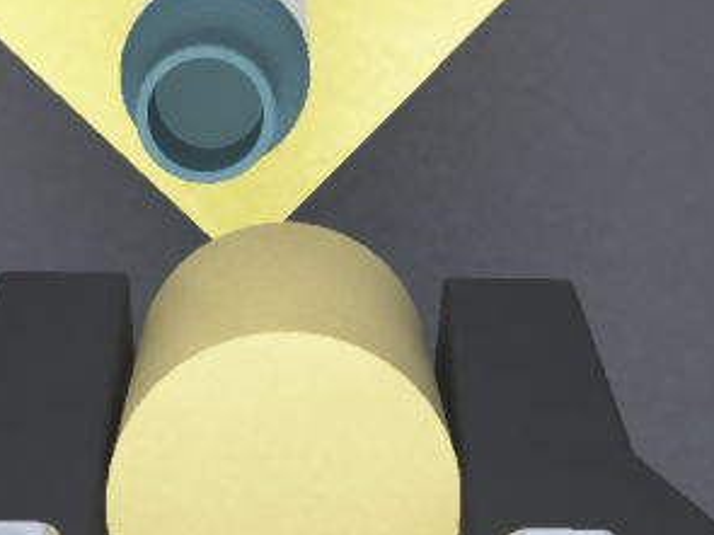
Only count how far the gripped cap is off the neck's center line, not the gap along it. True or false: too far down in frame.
True

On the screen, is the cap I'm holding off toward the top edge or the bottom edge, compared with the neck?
bottom

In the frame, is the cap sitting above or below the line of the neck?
Below

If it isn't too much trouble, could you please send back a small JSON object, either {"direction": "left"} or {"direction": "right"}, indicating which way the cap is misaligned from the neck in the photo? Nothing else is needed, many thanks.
{"direction": "right"}

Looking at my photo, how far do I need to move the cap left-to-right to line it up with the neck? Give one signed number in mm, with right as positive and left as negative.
-9.5 mm
